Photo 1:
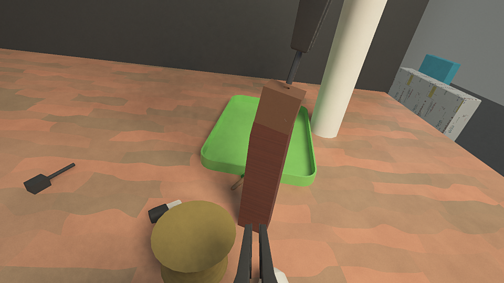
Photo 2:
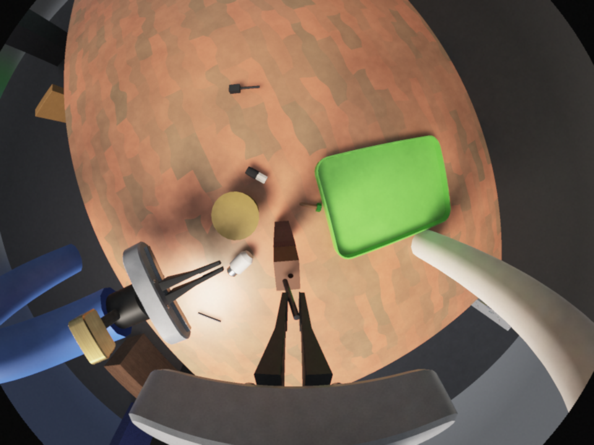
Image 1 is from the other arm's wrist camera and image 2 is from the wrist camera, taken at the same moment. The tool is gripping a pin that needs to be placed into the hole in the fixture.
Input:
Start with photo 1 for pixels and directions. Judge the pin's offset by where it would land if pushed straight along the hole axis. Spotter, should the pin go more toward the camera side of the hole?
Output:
No
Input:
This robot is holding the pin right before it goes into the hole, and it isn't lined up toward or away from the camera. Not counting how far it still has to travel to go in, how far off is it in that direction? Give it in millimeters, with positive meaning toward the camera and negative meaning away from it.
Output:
+5.5 mm
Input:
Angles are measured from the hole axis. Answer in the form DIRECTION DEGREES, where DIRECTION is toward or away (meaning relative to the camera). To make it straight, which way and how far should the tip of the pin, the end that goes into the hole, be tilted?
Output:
away 7
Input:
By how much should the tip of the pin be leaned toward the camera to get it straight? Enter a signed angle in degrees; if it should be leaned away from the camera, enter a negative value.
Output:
-7°
